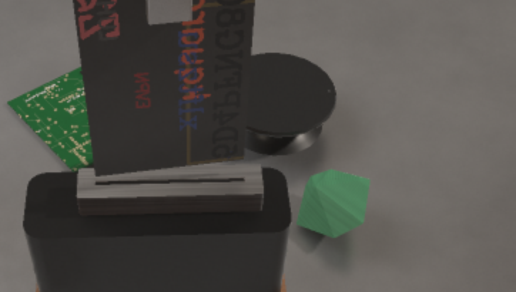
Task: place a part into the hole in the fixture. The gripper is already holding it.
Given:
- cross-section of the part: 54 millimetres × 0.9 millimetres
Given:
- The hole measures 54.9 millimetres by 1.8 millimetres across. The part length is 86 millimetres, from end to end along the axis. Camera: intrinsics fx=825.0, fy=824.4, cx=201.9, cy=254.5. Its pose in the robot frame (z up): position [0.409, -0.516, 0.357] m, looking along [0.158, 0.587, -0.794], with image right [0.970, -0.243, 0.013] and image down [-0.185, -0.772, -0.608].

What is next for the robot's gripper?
Turn the part 7 degrees clockwise, as seen from its upper end. Then slide it straight in.
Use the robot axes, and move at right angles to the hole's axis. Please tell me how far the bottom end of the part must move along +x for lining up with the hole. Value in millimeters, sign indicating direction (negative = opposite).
0
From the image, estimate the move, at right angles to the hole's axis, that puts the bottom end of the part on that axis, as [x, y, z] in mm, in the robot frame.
[-0.1, 0.0, 0.0]
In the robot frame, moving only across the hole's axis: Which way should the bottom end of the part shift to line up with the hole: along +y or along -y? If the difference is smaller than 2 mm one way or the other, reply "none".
none
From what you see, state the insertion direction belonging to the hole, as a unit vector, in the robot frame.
[0.00, 0.00, -1.00]
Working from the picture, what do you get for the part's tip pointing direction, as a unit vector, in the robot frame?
[0.00, -0.02, -1.00]
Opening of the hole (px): [170, 181]
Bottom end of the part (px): [170, 167]
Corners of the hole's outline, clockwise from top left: [96, 180], [243, 177], [243, 181], [96, 184]
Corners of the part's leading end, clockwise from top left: [99, 175], [239, 158], [240, 160], [99, 176]
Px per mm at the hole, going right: 2.7
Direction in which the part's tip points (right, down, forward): [-0.01, 0.63, 0.78]
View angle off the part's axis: 45 degrees
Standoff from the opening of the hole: 7 mm
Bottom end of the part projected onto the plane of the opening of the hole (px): [170, 180]
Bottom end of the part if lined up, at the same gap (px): [169, 167]
